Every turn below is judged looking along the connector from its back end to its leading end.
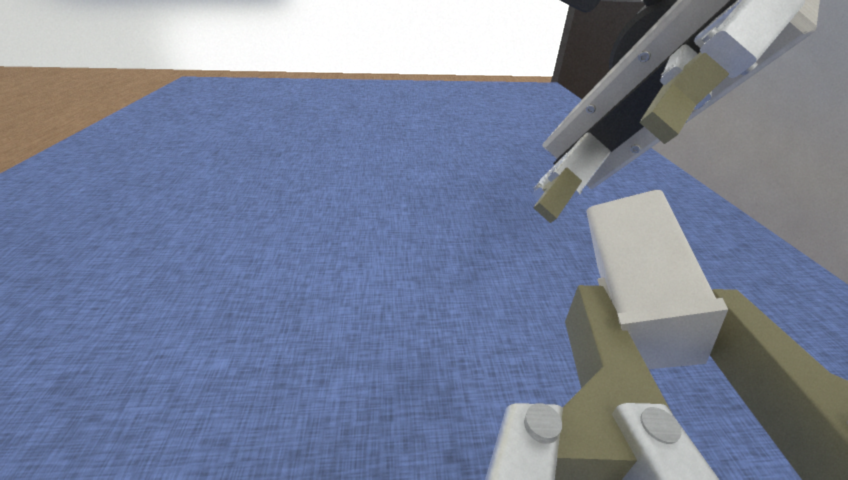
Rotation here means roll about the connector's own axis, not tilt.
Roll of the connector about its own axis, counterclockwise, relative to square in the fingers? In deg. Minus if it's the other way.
27
